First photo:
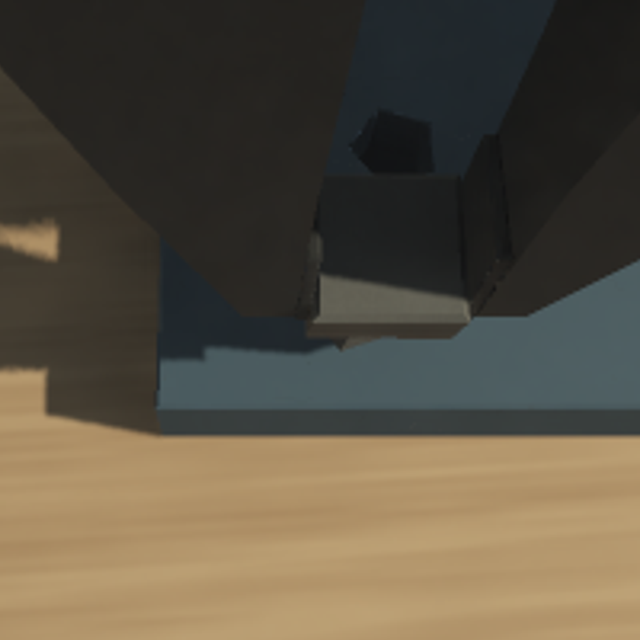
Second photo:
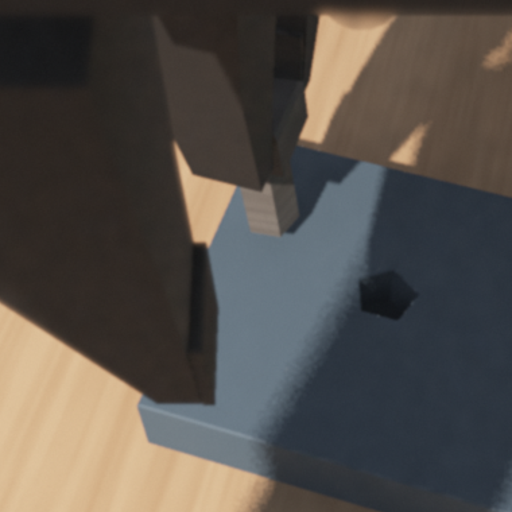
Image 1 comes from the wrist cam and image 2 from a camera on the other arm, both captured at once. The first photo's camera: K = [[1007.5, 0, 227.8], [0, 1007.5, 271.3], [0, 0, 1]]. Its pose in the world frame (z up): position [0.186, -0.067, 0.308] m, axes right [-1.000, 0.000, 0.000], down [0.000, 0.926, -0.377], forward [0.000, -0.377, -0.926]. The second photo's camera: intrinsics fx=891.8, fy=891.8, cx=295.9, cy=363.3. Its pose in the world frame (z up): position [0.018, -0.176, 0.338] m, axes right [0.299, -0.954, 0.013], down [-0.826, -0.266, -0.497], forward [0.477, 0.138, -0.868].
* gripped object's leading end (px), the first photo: (352, 311)
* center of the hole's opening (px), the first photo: (395, 146)
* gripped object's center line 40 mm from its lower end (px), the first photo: (388, 246)
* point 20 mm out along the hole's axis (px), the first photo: (413, 89)
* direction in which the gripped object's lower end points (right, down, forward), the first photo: [0.00, 0.25, 0.97]
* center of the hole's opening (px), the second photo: (386, 294)
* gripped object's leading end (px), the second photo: (272, 218)
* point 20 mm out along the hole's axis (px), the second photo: (394, 248)
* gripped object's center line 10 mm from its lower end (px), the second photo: (267, 192)
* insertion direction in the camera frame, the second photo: [-0.01, 0.50, 0.87]
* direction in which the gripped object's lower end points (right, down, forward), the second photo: [0.11, 0.53, 0.84]
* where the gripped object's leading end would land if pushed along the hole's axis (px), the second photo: (272, 232)
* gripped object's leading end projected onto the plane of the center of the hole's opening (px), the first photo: (348, 323)
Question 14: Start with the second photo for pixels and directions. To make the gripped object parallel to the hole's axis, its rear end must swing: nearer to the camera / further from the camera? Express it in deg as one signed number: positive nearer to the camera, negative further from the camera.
2
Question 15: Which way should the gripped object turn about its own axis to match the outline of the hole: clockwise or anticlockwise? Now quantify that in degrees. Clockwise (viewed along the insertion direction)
0°
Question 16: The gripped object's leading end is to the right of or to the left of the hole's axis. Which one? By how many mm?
left, 32 mm
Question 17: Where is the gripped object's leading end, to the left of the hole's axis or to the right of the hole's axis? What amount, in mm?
left, 32 mm
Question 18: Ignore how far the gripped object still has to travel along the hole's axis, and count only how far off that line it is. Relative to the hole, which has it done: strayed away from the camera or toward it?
away
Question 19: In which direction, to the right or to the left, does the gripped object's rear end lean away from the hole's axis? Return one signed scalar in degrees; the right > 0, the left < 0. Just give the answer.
-7
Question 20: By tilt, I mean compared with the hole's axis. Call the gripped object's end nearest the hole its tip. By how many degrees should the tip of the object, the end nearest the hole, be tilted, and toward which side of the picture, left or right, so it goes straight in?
7° to the left
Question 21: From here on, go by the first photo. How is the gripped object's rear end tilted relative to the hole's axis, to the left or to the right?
right
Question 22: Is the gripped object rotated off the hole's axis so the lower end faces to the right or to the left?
left
